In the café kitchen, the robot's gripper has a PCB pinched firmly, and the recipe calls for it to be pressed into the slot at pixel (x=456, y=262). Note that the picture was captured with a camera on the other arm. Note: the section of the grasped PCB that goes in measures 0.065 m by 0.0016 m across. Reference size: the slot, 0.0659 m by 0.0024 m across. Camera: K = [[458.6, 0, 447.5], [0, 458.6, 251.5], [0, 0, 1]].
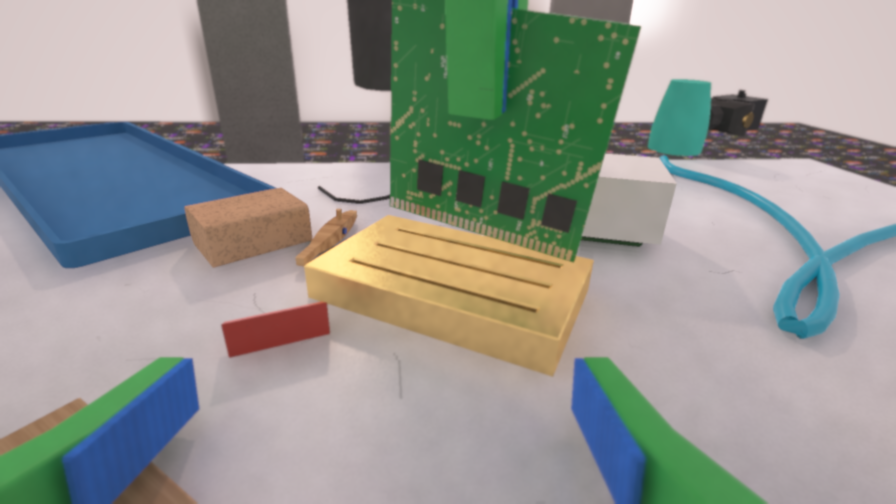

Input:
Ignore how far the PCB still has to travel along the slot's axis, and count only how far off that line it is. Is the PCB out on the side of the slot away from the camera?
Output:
No
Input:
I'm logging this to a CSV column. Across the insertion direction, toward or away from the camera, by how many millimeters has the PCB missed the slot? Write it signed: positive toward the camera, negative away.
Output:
2.7
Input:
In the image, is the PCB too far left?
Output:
No
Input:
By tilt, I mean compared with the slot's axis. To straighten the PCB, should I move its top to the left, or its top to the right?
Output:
Top to the left
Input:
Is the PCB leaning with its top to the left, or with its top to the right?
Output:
Top to the right
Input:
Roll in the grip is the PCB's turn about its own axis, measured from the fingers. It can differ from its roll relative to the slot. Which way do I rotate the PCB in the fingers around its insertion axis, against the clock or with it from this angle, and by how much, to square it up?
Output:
With the clock, 3°
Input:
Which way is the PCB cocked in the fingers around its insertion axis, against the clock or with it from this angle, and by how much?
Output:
Against the clock, 3°
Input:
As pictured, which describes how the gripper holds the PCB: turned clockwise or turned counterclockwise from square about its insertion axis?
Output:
It's held turned counterclockwise from square.
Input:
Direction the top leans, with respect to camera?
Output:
Toward the camera.
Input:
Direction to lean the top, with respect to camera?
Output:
Away from the camera.
